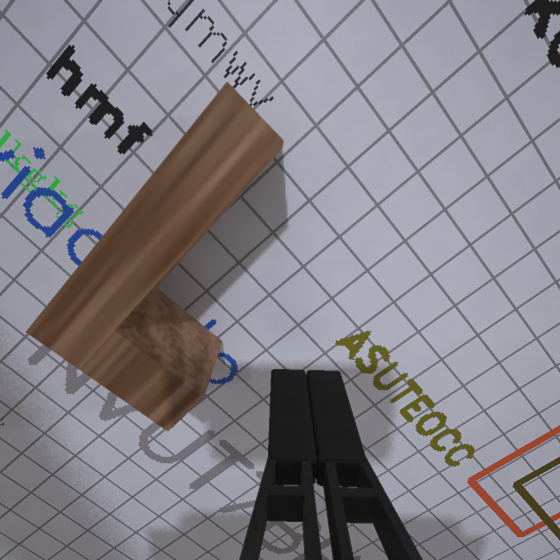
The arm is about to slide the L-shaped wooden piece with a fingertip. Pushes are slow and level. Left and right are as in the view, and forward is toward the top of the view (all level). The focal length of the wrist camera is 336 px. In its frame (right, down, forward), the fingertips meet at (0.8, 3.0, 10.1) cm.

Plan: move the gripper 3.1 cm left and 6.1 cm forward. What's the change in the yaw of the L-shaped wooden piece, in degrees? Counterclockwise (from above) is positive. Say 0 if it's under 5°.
30
